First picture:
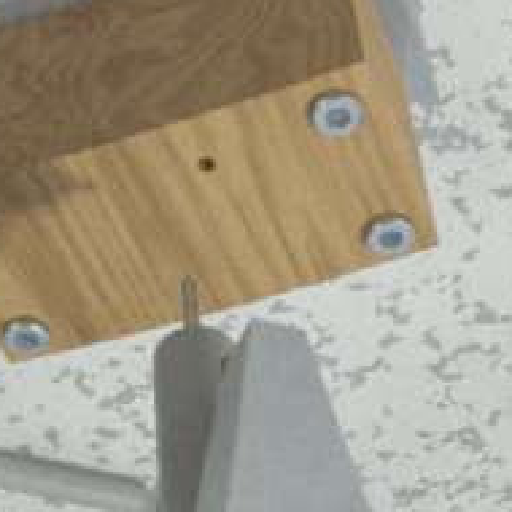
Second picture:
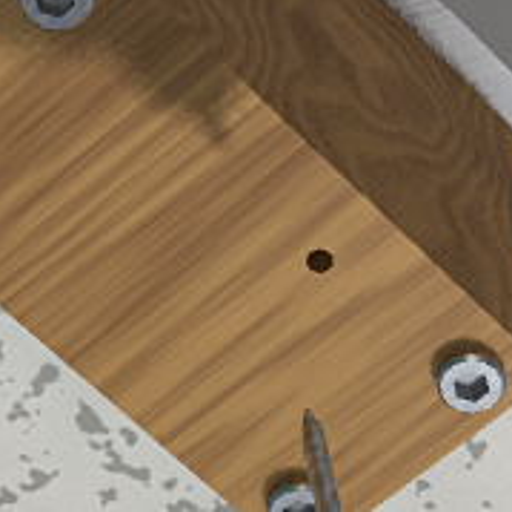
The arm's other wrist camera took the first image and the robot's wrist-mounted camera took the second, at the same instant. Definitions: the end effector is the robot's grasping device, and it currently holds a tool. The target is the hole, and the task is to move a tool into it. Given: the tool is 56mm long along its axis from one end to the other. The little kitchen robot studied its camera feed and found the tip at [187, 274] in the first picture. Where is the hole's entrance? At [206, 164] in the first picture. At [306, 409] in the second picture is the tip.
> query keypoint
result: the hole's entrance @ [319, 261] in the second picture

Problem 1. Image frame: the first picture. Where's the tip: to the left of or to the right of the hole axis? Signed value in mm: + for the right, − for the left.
-1.9

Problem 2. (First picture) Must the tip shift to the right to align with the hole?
yes

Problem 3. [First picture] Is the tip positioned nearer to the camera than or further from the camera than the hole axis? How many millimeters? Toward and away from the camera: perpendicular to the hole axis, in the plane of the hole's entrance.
0.7 mm nearer

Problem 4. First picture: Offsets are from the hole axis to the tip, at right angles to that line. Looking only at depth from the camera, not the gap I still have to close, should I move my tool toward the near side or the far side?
Toward the far side.

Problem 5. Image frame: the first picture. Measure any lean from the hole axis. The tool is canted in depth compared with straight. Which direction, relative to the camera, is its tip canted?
Away from the camera

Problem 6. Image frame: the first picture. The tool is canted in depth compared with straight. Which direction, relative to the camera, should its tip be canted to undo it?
Toward the camera

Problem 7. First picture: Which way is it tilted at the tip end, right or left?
left

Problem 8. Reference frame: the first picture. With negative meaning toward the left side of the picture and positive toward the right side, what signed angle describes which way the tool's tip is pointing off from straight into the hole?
-4°
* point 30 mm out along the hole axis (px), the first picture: [203, 326]
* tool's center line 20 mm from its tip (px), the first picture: [197, 373]
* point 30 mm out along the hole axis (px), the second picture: [301, 504]
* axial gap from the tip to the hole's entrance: 22.1 mm
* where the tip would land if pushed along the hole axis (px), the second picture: [319, 241]
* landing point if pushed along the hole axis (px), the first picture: [191, 160]

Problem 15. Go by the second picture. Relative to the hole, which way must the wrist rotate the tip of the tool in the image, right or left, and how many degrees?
Right, 12 degrees

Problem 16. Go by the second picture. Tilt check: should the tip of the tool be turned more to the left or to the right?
right
